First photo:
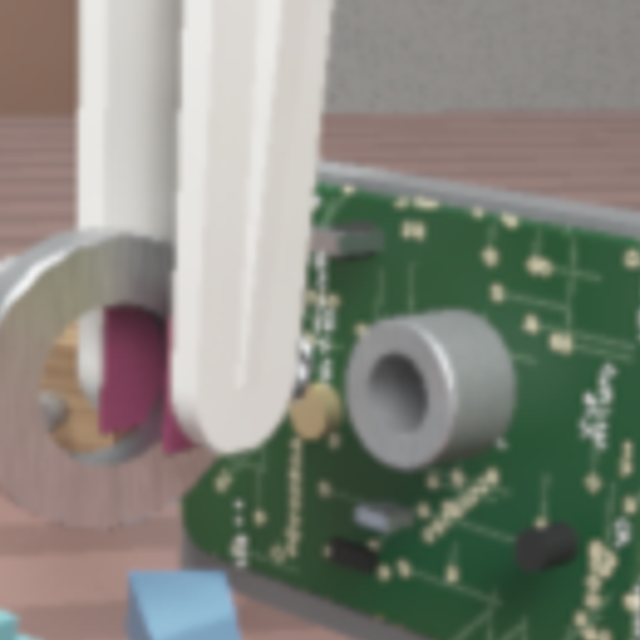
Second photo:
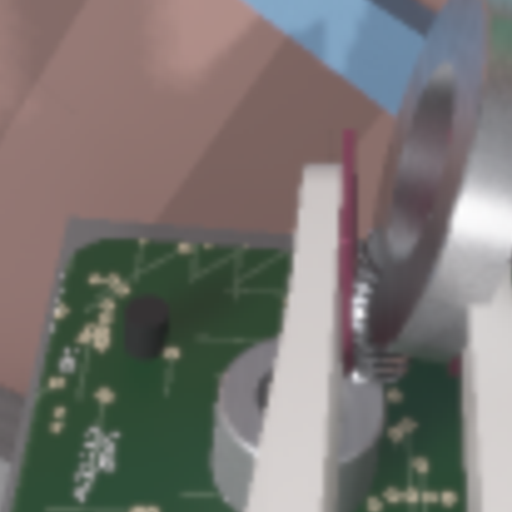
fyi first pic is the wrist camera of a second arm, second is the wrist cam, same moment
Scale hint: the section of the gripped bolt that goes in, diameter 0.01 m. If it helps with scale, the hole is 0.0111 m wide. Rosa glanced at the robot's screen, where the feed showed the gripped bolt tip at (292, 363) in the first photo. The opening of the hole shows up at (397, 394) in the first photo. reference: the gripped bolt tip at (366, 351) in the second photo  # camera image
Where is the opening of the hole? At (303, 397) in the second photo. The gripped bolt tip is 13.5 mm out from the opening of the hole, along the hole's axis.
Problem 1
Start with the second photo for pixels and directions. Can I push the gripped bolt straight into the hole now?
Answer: No. Tilt the gripped bolt's back end 10° left, pivoting on its tip. Shift the gripped bolt 6.1 mm left and 4.1 mm away from the camera. Then guide it straight in.
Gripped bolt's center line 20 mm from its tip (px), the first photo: (155, 375)
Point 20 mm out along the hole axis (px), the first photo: (282, 415)
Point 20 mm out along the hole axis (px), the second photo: (322, 272)
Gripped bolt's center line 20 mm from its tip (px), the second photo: (425, 220)
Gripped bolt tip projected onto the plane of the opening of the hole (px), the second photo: (350, 433)
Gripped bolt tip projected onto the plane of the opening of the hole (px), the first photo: (369, 350)
